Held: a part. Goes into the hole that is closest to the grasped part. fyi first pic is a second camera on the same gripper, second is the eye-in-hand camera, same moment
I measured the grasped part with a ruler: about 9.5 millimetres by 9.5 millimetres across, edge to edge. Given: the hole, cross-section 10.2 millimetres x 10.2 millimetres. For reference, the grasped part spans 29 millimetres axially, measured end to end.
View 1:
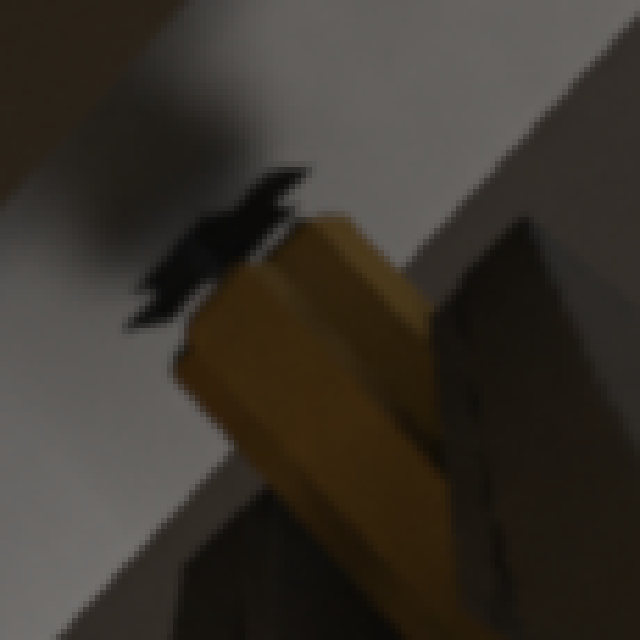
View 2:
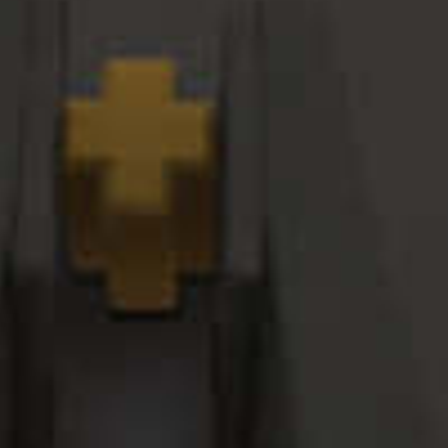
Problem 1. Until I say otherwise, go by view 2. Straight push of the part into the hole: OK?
Yes. It's lined up and straight, so slide it straight in.
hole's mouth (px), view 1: (218, 248)
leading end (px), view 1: (248, 283)
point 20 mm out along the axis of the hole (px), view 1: (515, 588)
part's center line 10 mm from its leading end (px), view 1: (400, 447)
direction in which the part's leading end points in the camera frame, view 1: [-0.69, -0.67, 0.28]
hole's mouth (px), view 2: (144, 250)
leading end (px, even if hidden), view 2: (145, 244)
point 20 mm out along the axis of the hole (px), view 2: (145, 186)
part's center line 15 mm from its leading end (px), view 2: (141, 191)
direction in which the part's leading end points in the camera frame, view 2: [-0.04, 0.25, 0.97]
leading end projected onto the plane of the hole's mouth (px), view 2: (145, 250)
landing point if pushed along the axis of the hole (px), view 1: (218, 248)
